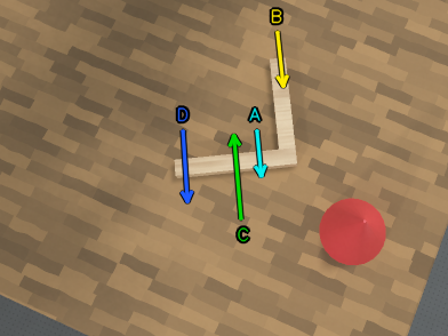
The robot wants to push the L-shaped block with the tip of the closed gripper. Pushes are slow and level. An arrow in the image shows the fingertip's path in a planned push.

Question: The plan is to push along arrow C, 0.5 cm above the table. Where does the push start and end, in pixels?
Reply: From (241, 218) to (233, 135)

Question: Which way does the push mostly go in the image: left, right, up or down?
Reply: up

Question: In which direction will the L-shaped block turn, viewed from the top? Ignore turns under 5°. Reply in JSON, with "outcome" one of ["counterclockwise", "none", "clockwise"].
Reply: {"outcome": "clockwise"}
